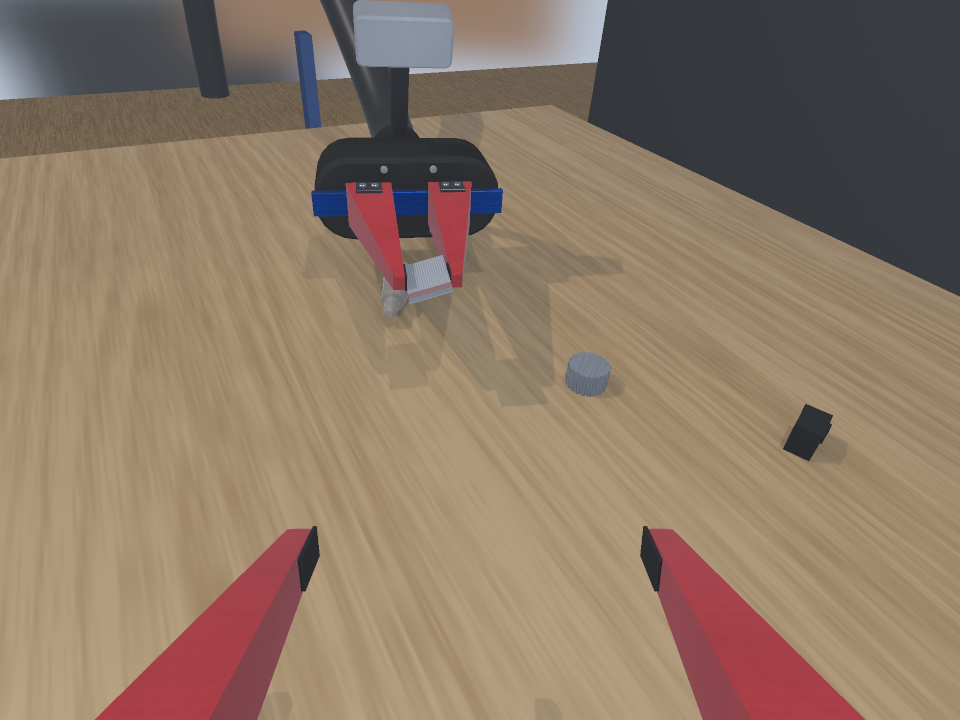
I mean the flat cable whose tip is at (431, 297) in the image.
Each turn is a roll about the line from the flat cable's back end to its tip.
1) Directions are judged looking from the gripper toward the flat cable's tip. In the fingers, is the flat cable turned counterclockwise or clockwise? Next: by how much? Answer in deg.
15.4° clockwise
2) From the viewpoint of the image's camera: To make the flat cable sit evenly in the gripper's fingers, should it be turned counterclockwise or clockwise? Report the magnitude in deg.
15.4° clockwise
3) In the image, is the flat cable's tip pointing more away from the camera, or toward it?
Toward
